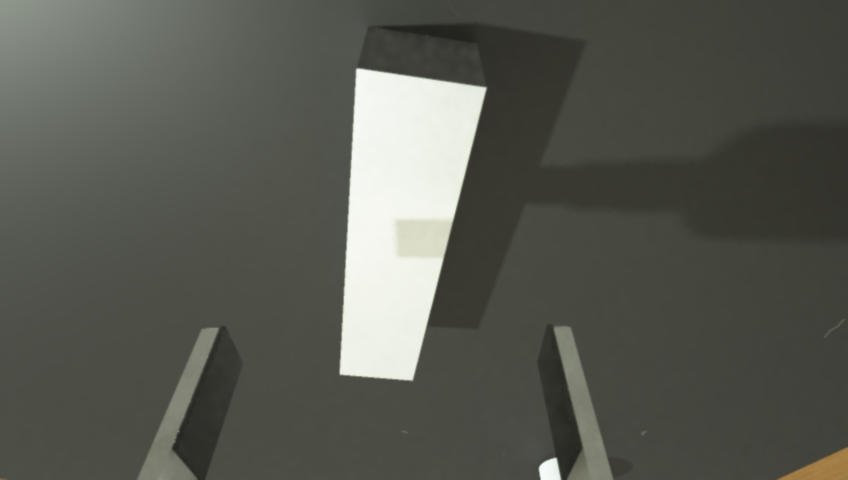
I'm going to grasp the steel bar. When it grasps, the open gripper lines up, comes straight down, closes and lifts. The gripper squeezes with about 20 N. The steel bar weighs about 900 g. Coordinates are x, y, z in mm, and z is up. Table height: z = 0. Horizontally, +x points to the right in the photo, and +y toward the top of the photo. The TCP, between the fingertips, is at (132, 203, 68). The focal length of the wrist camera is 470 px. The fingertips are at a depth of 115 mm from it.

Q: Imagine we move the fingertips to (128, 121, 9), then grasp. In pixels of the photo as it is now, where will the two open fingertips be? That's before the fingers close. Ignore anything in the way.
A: (314, 340) and (480, 340)

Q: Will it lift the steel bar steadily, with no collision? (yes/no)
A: no

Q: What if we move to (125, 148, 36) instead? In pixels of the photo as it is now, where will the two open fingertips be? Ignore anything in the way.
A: (281, 360) and (482, 359)
